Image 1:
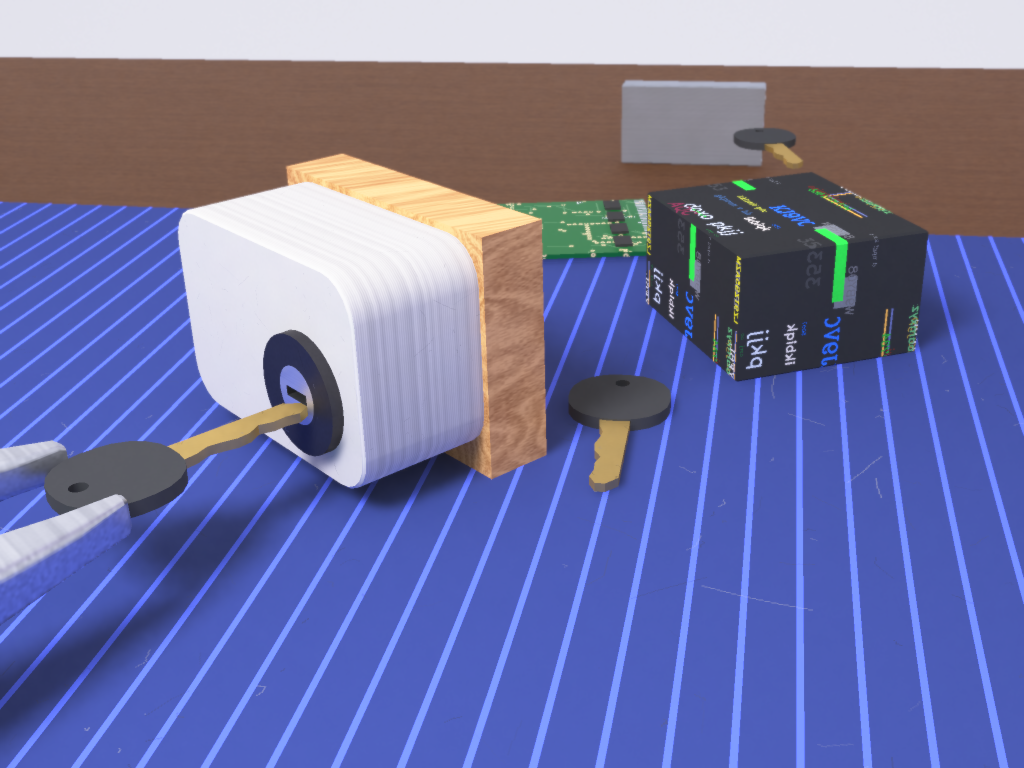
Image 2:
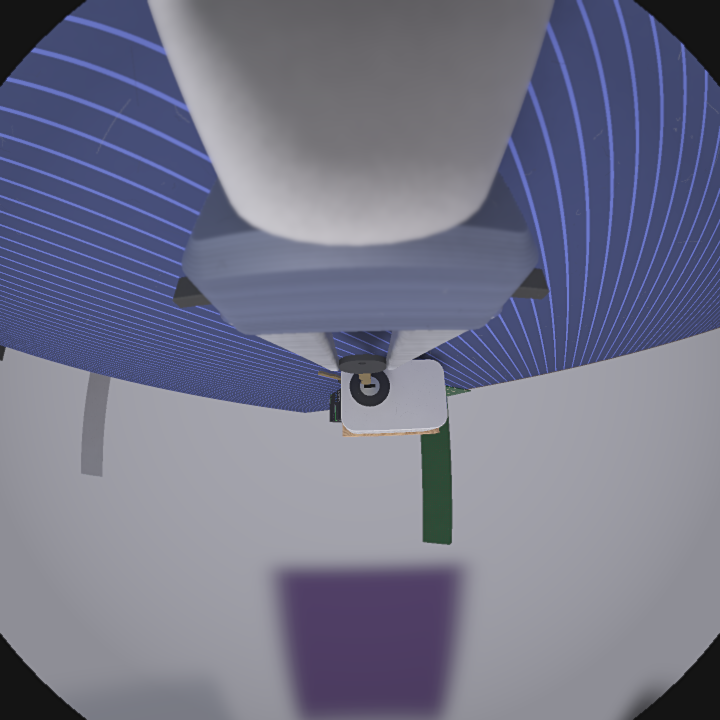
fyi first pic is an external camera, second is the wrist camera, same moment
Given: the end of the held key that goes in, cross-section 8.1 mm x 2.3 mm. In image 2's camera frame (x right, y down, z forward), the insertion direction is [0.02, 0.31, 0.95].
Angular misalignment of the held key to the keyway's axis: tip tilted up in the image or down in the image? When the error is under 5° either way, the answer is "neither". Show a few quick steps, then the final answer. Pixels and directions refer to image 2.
Tip at (365, 382)
50 mm back along its center line: (362, 362)
If it were straight, that would be at (365, 362)
The difference has a component of 0.2 px down in the image
At about 1.75 px/mm, that's 0.2 / 1.75 = 0.1 mm
Its rear end leans asin(0.1 / 50) = 0° that way
Answer: neither

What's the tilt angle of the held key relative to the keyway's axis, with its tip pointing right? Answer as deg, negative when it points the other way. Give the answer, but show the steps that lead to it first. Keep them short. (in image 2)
Tip at (365, 382)
50 mm back along its center line: (362, 362)
If it were straight, that would be at (365, 362)
The difference has a component of 3.0 px left
At about 1.84 px/mm, that's 3.0 / 1.84 = 1.6 mm
Its rear end leans asin(1.6 / 50) = 2° that way, so its tip points right
Answer: 2

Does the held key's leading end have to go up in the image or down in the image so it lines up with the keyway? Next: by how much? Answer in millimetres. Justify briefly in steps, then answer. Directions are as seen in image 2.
Tip at (365, 382), keyway at (369, 386)
Gap along the axis ≈ 0.2 mm
Pushed straight in, it lands at (365, 382)
Its miss has a component of 3.1 px up in the image
Scale that way ≈ 1.36 px/mm
Offset = 3.1 / 1.36 = 2.3 mm
Answer: 2.3 mm down

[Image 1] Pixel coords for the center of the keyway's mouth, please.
(296, 395)

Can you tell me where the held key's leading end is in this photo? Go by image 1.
(304, 409)

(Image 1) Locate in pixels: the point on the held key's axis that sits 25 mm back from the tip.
(205, 446)

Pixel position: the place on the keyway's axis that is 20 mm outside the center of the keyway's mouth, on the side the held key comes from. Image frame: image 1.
(217, 423)

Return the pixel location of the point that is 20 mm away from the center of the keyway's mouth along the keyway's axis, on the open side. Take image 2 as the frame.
(370, 379)

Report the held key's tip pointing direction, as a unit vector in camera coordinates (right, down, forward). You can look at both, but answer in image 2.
[0.05, 0.30, 0.95]

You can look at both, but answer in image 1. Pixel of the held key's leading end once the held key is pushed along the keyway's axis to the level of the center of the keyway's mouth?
(305, 409)
